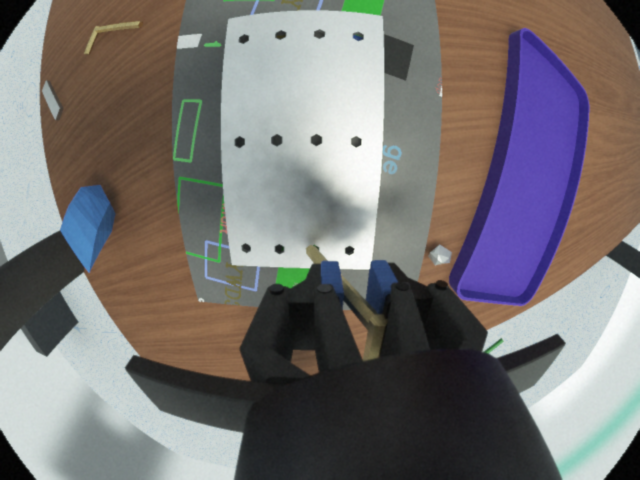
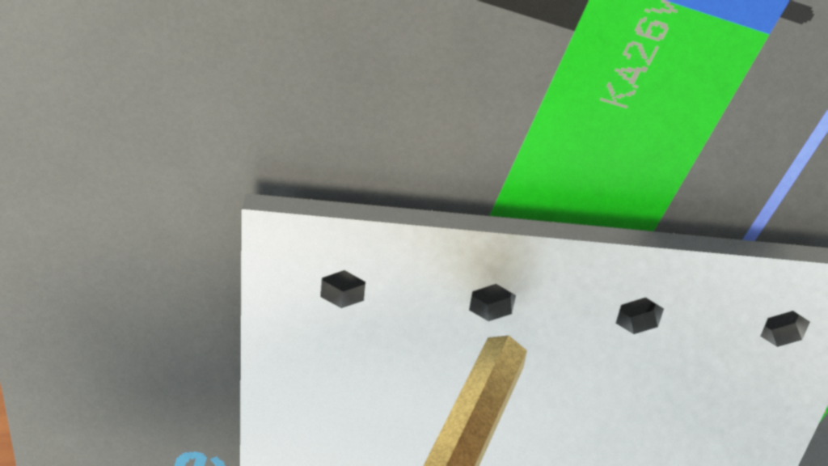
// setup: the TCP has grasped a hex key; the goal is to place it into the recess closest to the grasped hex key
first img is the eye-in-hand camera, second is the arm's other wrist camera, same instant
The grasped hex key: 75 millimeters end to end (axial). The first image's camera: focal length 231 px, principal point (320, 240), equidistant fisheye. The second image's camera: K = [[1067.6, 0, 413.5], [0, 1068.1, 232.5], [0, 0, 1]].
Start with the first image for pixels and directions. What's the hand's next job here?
Tilt the hex key's rear end 21° left and 3° away from the camera, pivoting on its tip. Shift the hex key 2 mm right and 3 mm away from the camera. Then slide it straight in.
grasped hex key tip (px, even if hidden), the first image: (310, 249)
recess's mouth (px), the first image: (314, 250)
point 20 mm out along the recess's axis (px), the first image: (313, 265)
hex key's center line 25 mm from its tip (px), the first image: (326, 268)
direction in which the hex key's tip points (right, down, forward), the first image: [-0.35, -0.33, 0.87]
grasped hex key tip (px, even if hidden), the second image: (506, 350)
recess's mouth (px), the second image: (492, 302)
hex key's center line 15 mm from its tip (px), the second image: (471, 423)
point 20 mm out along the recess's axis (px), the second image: (498, 403)
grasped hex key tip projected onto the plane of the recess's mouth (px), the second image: (504, 320)
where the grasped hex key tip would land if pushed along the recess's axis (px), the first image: (310, 245)
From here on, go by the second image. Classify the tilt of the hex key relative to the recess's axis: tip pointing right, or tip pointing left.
right
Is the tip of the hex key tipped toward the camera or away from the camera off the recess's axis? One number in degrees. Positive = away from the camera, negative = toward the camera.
+2
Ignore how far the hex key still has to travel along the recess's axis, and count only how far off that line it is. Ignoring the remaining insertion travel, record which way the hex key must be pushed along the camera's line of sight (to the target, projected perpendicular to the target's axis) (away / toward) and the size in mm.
Toward, 4 mm
